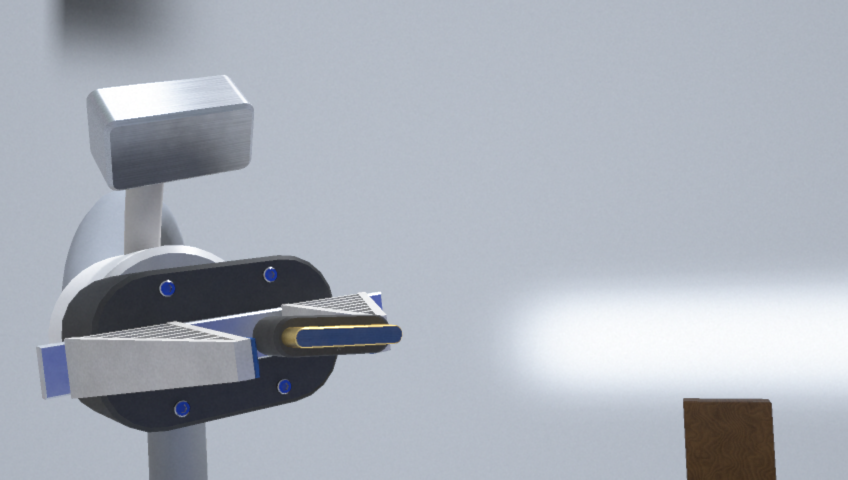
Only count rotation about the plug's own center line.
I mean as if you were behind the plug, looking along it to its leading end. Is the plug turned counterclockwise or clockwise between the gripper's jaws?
Counterclockwise
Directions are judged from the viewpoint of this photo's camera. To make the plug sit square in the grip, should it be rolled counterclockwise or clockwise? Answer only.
Counterclockwise
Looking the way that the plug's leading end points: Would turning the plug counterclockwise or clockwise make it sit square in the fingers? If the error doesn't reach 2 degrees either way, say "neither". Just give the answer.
Clockwise
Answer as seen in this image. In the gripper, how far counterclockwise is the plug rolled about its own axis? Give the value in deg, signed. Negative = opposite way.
-7
